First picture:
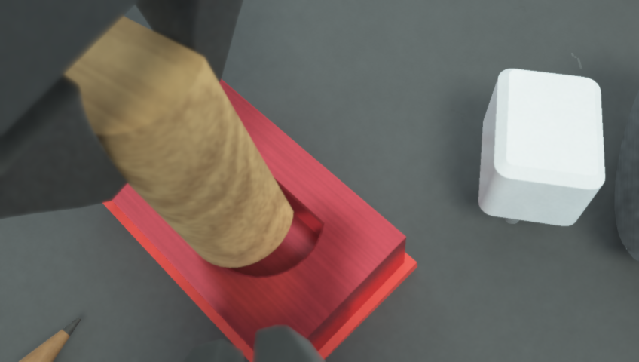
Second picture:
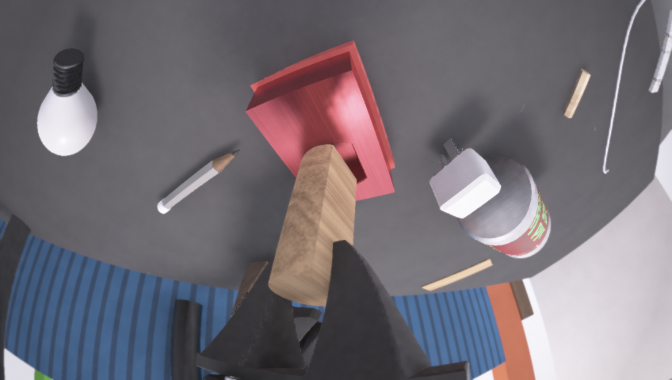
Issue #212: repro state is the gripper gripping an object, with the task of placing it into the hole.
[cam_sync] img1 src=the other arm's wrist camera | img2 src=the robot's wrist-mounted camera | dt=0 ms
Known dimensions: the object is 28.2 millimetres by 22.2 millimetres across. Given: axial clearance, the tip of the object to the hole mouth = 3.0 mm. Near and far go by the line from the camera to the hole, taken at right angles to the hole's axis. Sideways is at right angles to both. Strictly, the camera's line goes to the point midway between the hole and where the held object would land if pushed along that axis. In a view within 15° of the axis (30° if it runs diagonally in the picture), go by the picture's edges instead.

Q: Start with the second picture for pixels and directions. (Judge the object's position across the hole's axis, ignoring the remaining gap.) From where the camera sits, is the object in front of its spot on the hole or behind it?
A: in front

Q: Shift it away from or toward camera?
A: Away

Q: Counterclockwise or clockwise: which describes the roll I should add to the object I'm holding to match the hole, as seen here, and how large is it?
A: Clockwise, 9°.

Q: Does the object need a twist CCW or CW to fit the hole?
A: It needs a 9° twist CW.

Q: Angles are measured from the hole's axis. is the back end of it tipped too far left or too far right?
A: left

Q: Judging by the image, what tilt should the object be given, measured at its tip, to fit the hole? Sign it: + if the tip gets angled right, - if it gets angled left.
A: -5°

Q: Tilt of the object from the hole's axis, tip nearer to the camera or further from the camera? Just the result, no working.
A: further

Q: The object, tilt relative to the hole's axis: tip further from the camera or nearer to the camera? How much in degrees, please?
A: further, 6°
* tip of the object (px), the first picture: [239, 215]
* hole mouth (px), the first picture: [263, 218]
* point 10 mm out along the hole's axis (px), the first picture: [256, 202]
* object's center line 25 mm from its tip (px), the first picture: [203, 166]
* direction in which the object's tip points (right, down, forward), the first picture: [0.22, 0.48, 0.85]
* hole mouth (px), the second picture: [341, 166]
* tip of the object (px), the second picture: [330, 168]
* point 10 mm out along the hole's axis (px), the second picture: [341, 182]
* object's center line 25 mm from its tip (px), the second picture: [323, 209]
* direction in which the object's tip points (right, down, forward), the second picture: [0.09, -0.72, 0.68]
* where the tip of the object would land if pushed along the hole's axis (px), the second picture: [330, 164]
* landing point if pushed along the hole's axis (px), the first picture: [242, 219]

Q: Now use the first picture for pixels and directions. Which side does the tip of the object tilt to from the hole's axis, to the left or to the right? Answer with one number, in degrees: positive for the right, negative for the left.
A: 5

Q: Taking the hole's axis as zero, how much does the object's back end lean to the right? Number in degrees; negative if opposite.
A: -5

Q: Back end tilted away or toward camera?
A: away

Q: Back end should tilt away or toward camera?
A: toward
